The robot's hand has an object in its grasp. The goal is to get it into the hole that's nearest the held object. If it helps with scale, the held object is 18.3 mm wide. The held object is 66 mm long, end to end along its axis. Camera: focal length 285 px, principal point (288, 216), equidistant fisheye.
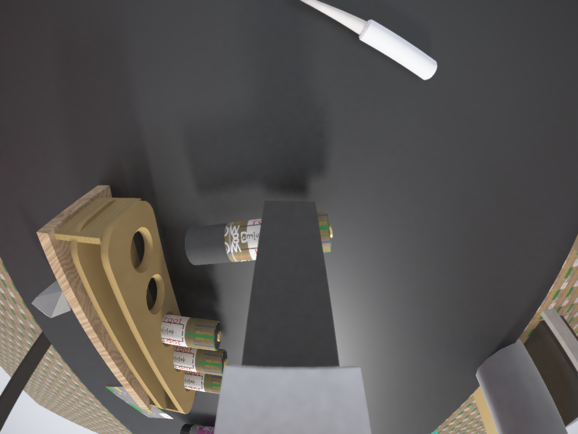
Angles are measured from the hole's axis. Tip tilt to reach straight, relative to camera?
6° toward the camera.
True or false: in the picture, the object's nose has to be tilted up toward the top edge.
True
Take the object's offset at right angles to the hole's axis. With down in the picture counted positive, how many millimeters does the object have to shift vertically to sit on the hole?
3.8 mm
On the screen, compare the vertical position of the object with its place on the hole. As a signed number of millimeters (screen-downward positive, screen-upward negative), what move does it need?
+3.8 mm
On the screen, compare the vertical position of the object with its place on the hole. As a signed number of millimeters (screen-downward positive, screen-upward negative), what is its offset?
-3.8 mm
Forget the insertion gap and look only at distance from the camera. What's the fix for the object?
Move it toward the camera.
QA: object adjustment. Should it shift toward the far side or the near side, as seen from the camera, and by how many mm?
Near side, 5.7 mm
